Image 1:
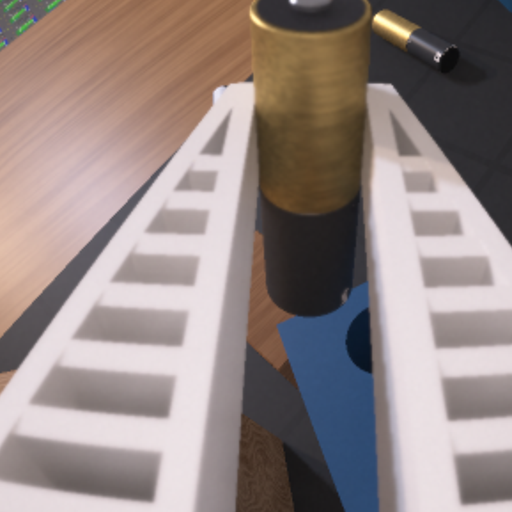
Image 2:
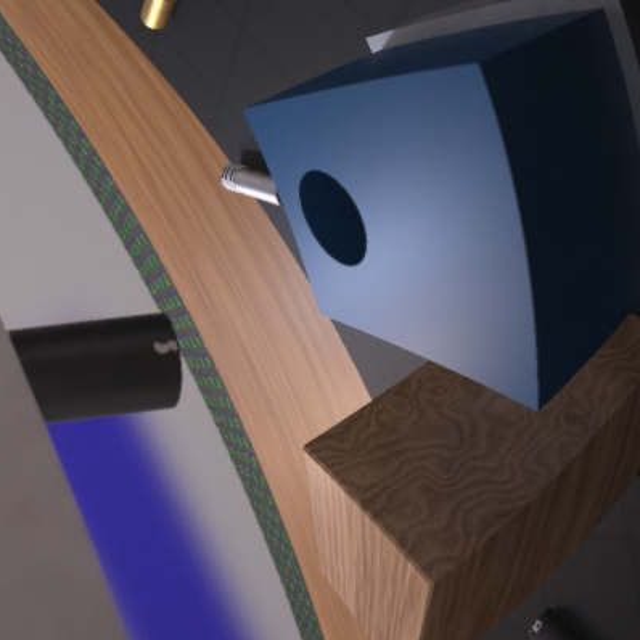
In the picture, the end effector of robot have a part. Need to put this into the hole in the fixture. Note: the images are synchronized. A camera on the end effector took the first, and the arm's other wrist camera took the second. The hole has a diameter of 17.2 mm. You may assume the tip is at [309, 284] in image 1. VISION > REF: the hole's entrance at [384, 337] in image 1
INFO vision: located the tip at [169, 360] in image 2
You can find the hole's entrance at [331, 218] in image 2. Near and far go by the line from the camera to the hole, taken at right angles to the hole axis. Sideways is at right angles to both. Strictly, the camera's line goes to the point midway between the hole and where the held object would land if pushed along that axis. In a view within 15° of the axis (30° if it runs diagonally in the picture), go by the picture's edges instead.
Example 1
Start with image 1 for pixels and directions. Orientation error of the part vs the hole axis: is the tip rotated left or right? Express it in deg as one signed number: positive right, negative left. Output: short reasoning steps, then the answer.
Tip at [309, 284]
30 mm back along its center line: [310, 141]
If it were straight, that would be at [237, 178]
The difference has a component of 82.3 px right
At about 7.59 px/mm, that's 82.3 / 7.59 = 10.8 mm
Its back end leans asin(10.8 / 30) = 21° that way, so its tip points left
Answer: -21
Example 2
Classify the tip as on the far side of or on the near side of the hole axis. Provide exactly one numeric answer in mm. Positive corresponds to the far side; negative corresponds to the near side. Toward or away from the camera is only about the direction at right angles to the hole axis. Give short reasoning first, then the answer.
Image 1: tip at [309, 284], hole at [384, 337]
Image 2: tip at [169, 360], hole at [331, 218]
Let g be the gap along the axis, d the offset away from image 1's camera, and s the offset to the right in image 1
s ≈ -6.5 mm
In image 1 it looks 13.8 mm out along the axis: 0.43 g + 0.9 d + 0.05 s = 13.8
In image 2 it looks 30.9 mm out along the axis: 0.85 g + 0.52 d - 0.11 s = 30.9
Solving: g = 36.6 mm, d = -1.8 mm
Answer: -1.8
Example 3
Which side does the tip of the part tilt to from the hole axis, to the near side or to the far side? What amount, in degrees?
2° to the near side
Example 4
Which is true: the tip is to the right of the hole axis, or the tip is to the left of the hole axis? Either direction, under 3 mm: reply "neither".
left
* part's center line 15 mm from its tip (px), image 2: [70, 371]
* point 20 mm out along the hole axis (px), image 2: [238, 270]
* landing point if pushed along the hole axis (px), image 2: [352, 255]
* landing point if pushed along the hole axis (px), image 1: [362, 360]
